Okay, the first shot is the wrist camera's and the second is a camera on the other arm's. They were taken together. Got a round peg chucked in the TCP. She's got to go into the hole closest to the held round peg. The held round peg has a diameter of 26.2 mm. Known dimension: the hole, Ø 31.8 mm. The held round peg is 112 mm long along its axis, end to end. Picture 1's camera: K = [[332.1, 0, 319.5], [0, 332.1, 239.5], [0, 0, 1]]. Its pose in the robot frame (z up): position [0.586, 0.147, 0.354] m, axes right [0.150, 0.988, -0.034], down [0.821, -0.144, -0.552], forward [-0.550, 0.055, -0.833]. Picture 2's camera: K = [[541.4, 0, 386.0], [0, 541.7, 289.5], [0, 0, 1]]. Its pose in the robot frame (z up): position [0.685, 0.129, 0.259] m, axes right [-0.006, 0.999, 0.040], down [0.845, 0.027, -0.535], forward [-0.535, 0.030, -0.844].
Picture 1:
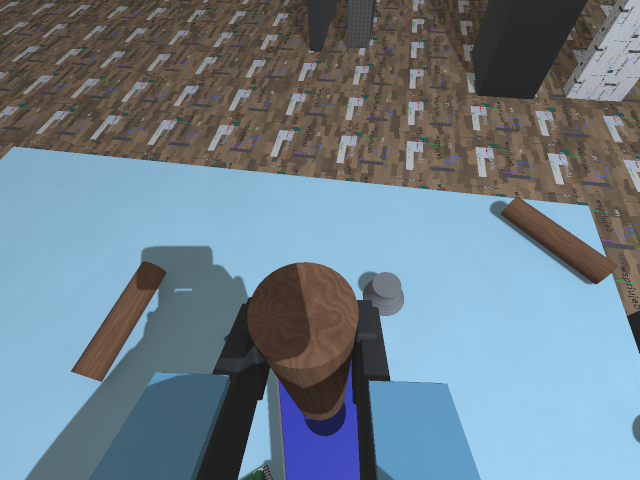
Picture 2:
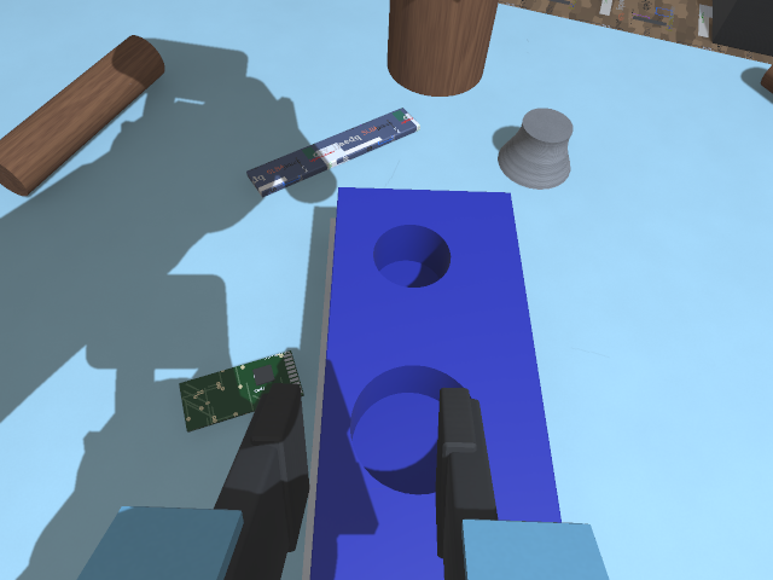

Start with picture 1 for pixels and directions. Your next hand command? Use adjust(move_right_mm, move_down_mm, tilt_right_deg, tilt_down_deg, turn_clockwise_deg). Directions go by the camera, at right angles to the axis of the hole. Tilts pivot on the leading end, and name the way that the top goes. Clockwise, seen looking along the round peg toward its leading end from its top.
adjust(0.7, -0.7, 0, 0, 0)
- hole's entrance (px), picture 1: (324, 411)
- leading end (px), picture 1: (319, 391)
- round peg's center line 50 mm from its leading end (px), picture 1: (314, 369)
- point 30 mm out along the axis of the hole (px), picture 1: (323, 405)
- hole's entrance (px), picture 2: (412, 254)
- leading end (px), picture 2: (435, 65)
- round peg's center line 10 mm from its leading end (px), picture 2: (439, 30)
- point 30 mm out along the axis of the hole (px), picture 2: (418, 206)
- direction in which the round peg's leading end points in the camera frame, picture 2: [-0.04, 0.53, 0.84]
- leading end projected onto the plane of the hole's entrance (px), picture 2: (410, 256)
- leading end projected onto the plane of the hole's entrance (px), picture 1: (323, 412)
